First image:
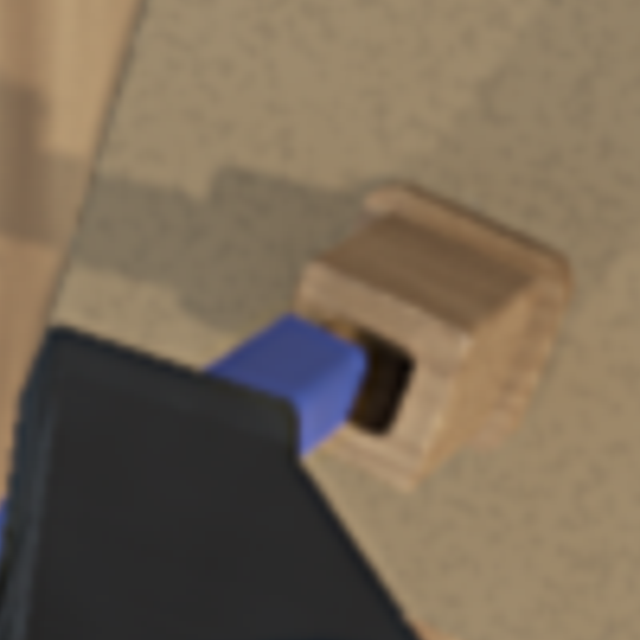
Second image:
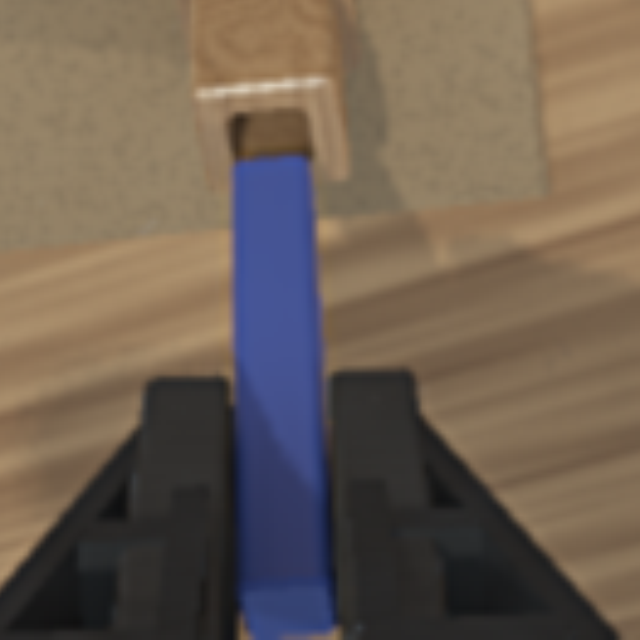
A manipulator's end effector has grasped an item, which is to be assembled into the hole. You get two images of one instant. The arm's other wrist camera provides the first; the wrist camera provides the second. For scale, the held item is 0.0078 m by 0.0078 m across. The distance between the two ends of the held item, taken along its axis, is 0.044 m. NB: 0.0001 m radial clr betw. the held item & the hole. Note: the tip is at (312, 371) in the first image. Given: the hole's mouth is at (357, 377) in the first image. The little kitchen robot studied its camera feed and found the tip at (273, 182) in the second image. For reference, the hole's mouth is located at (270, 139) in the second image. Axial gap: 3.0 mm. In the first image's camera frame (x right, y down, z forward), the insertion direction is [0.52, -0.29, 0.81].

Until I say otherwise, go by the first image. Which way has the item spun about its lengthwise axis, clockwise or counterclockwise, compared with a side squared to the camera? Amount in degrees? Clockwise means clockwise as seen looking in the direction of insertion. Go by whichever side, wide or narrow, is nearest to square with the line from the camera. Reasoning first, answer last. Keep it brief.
Across its tip, its midline runs from (274, 352) to (350, 391)
Square to the camera, that would run from (286, 335) to (338, 407)
So it's rolled about 31° counterclockwise
=> Counterclockwise, 31 deg
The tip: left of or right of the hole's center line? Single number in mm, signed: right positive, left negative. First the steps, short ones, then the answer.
Tip at (312, 371), hole at (357, 377)
Gap along the axis ≈ 3.0 mm
Pushed straight in, it lands at (327, 360)
Its miss has a component of 30.9 px left
Scale that way ≈ 12.14 px/mm
Offset = 30.9 / 12.14 = 2.5 mm
=> -2.5
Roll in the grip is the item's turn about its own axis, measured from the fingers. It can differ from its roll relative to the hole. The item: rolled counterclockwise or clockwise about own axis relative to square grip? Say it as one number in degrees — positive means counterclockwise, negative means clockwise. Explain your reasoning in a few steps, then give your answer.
Across its tip, its midline runs from (274, 352) to (350, 391)
Square in the fingers, that would run from (275, 349) to (349, 394)
So it's rolled about 4° counterclockwise
=> 4
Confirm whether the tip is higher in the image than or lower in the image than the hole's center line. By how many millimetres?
Higher, 0.9 mm
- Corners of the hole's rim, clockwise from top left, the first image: (328, 311), (420, 355), (386, 443), (297, 398)
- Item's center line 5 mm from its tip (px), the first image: (285, 390)
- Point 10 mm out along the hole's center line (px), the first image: (305, 416)
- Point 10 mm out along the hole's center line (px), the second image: (272, 220)
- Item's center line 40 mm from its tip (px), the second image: (287, 570)
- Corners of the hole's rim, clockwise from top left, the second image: (225, 114), (305, 106), (316, 163), (236, 171)
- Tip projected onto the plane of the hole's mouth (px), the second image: (272, 158)
